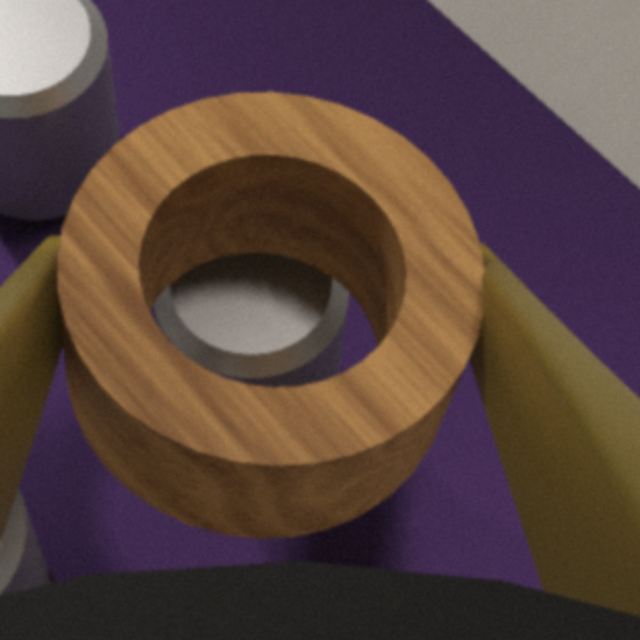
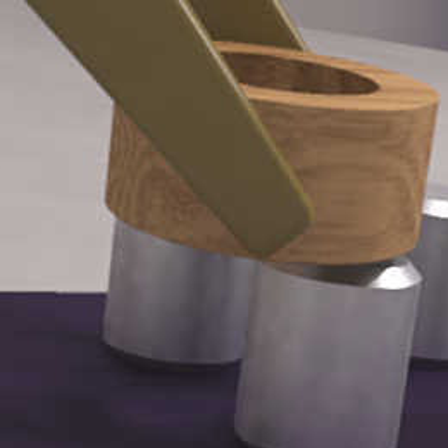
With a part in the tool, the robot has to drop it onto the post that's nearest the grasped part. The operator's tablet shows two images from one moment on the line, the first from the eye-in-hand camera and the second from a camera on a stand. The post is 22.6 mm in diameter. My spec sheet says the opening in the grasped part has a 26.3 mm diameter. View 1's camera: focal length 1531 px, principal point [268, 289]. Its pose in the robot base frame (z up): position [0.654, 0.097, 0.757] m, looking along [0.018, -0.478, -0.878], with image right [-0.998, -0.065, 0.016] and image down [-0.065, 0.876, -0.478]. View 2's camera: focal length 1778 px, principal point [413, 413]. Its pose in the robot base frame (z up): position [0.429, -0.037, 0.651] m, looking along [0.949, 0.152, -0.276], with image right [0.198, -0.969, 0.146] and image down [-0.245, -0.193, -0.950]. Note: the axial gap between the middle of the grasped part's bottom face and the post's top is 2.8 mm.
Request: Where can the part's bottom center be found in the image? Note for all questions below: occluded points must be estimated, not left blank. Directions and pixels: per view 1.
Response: [258, 356]
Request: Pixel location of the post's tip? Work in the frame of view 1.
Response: [250, 281]
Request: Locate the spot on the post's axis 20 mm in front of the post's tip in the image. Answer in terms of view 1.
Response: [252, 186]
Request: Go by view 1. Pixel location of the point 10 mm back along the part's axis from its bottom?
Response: [265, 312]
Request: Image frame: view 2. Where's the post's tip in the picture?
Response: [340, 251]
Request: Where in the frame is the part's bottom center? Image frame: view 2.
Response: [262, 219]
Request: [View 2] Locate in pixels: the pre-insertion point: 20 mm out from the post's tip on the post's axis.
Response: [361, 102]
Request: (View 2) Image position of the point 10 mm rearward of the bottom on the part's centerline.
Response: [271, 145]
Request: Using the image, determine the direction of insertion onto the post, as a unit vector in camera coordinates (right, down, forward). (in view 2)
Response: [-0.15, 0.95, 0.28]
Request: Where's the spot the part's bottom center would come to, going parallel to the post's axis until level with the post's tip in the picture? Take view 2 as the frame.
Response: [260, 239]
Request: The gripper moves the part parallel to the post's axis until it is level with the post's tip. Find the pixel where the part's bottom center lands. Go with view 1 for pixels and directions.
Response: [258, 367]
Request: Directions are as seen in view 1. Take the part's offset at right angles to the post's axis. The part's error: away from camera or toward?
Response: Toward the camera.
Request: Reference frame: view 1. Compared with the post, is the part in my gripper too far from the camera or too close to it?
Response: It's too close to the camera.
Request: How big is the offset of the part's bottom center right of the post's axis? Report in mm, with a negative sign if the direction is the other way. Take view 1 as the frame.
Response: 1.0
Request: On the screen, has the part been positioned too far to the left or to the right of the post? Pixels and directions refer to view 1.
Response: It has been positioned too far to the right.
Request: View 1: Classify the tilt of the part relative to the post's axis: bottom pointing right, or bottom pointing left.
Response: left
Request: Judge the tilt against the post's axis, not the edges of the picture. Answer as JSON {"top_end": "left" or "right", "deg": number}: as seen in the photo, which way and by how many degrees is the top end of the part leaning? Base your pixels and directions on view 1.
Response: {"top_end": "right", "deg": 4}
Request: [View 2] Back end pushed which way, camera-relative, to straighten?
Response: Away from the camera.
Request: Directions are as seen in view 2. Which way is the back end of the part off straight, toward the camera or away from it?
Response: Toward the camera, by 4°.
